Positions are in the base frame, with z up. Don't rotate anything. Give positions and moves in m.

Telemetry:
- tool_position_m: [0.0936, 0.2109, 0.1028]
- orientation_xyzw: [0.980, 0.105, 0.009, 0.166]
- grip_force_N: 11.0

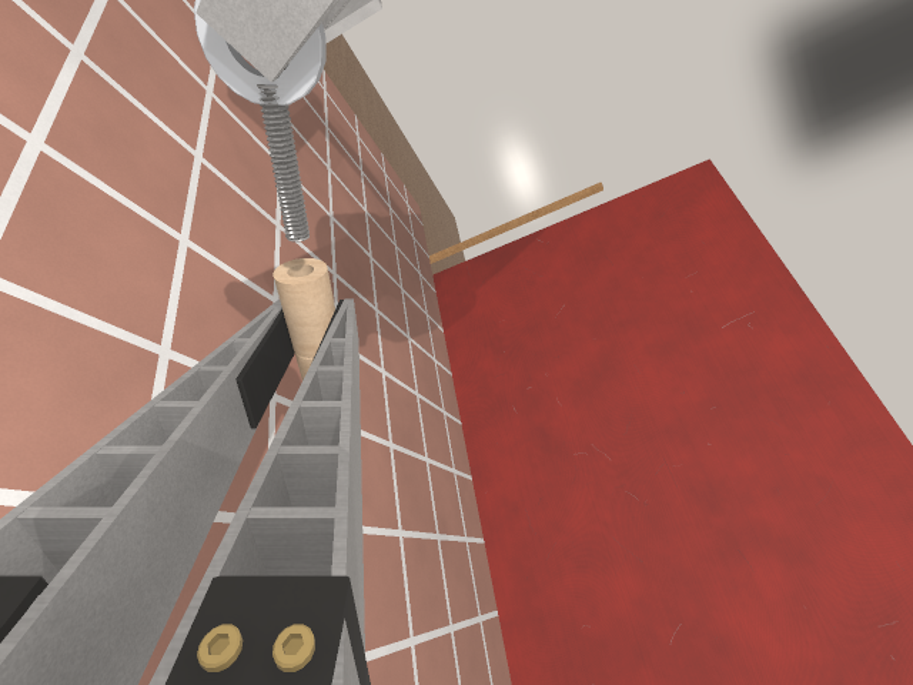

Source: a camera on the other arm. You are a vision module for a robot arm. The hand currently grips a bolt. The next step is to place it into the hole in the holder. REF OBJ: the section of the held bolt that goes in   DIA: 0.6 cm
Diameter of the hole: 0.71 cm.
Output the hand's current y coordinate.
0.2109
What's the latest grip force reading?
11.0 N
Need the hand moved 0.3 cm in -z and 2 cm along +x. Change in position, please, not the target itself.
[0.0200, 0.0000, -0.0030]
